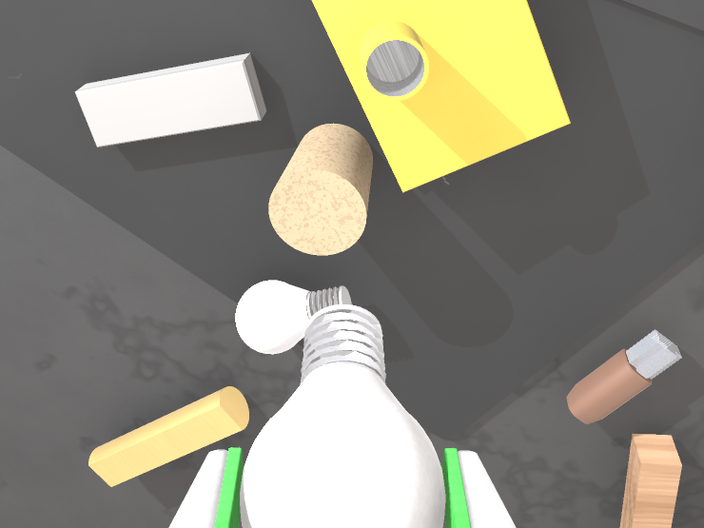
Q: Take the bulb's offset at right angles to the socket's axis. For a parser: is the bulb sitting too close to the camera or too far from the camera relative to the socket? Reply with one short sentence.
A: It is too far from the camera.
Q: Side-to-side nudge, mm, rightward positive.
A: 16.7 mm
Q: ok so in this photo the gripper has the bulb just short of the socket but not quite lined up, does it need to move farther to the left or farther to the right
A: farther to the right
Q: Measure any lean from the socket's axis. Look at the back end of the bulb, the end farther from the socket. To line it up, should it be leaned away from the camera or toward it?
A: Toward it
